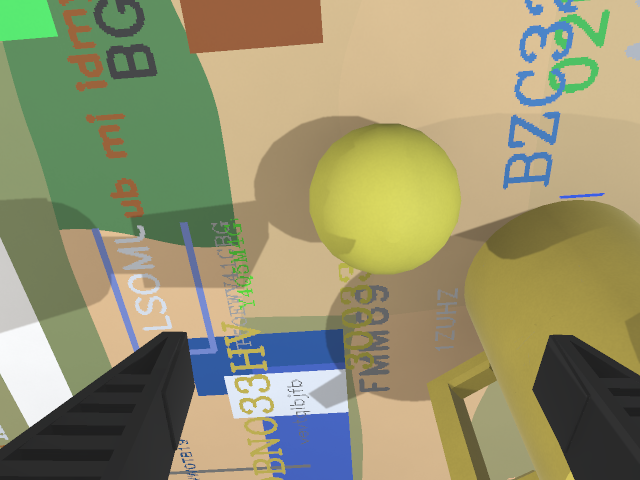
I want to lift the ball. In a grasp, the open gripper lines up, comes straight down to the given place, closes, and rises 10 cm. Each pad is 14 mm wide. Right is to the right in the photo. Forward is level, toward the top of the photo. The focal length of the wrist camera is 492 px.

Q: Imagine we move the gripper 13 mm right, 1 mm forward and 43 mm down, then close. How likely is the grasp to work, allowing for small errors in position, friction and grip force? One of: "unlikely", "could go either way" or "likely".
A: unlikely

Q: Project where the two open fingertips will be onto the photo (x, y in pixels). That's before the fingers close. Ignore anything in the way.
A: [275, 243] and [525, 246]

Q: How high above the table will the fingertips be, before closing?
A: 57 mm

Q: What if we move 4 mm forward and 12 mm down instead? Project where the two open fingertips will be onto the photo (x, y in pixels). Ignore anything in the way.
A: [202, 301] and [521, 304]

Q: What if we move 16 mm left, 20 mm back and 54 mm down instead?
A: [187, 282] and [405, 284]

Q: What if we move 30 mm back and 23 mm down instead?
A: [225, 382] and [480, 384]

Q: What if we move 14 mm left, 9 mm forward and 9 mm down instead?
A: [121, 293] and [459, 296]

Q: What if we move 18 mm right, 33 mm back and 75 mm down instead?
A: [300, 279] and [487, 281]

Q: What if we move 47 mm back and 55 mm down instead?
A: [246, 349] and [444, 350]

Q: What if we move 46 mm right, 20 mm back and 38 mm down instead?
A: [399, 317] and [638, 319]

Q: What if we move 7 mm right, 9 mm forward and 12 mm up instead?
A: [208, 374] and [624, 377]
